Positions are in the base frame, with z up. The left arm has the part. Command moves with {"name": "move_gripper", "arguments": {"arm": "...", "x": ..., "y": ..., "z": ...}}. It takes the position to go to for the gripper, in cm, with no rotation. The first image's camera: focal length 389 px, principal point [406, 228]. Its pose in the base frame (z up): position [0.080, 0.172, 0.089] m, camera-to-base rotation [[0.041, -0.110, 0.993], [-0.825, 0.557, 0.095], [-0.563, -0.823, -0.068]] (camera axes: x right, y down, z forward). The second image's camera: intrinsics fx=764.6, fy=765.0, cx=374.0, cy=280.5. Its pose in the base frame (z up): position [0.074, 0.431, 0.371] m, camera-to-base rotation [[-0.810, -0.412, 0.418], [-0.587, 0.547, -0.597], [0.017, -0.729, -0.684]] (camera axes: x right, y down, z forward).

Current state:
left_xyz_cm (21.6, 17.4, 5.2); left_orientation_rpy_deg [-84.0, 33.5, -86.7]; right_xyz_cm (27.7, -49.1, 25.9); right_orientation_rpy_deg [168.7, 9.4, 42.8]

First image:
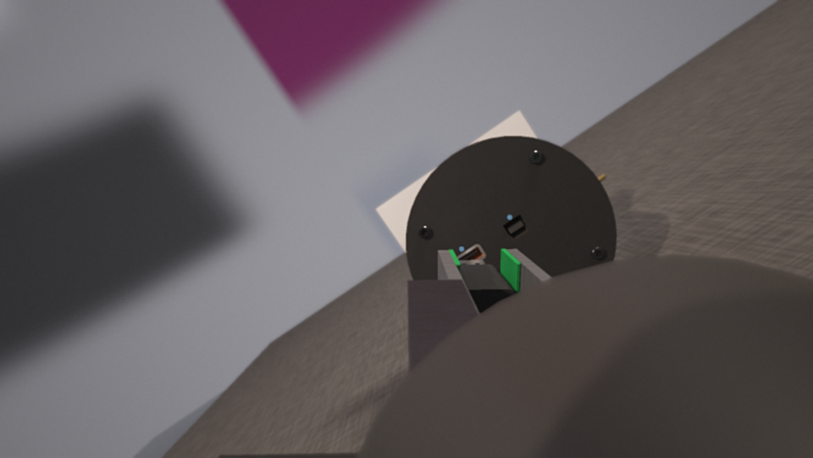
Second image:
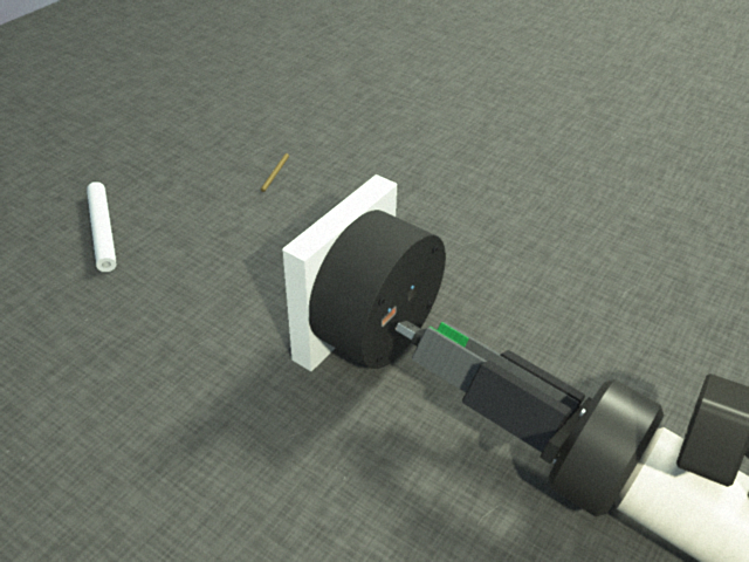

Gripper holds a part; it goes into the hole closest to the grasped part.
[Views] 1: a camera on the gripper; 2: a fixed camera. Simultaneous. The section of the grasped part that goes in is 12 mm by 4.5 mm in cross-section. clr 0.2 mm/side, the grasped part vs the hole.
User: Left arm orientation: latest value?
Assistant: [-84.0, 33.5, -86.7]
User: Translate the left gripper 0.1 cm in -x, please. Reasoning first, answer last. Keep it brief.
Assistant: Now at (21.6, 17.4, 5.2)
Move by (-0.1, 0.0, 0.0)
x: 21.6 - 0.1 = 21.5
y: 17.4 + 0.0 = 17.4
z: 5.2 + 0.0 = 5.2
Answer: {"name": "move_gripper", "arguments": {"arm": "left", "x": 21.5, "y": 17.4, "z": 5.2}}
